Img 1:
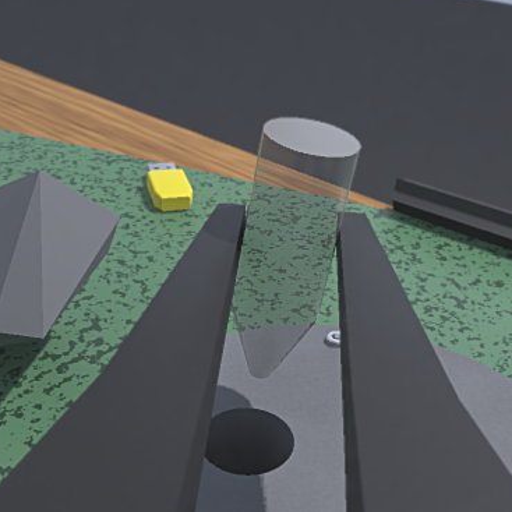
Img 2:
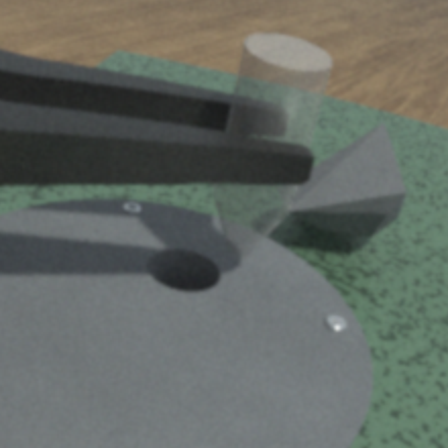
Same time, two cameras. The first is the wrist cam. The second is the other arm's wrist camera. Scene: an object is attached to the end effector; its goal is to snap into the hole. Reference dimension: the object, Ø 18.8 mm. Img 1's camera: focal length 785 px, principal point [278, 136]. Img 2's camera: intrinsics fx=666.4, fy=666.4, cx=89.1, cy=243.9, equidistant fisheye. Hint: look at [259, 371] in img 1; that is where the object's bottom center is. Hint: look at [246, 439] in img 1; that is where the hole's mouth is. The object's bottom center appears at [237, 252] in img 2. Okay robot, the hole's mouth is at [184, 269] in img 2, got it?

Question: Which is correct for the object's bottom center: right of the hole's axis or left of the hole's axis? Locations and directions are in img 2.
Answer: Right

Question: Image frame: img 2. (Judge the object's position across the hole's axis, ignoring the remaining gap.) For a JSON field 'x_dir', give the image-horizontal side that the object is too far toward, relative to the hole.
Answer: right

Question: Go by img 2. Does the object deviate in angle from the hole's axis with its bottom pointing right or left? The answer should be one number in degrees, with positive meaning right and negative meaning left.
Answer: -1

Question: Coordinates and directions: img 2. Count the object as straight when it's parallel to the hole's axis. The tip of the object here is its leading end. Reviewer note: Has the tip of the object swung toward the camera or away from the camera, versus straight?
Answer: The tip has swung 8° away from the camera.

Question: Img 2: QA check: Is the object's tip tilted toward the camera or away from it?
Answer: The tip is tilted 8° away from the camera.
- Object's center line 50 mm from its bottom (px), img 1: [306, 159]
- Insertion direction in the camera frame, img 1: [-0.06, 0.94, 0.34]
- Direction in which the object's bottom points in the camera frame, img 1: [-0.19, 0.92, 0.35]
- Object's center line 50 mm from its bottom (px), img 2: [283, 72]
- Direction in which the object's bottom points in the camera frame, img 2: [-0.07, 0.76, 0.64]
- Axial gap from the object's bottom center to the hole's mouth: 7.5 mm
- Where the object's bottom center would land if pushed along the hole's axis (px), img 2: [231, 276]
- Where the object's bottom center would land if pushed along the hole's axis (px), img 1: [258, 400]

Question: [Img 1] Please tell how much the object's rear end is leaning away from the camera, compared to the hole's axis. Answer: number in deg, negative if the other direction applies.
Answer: -1
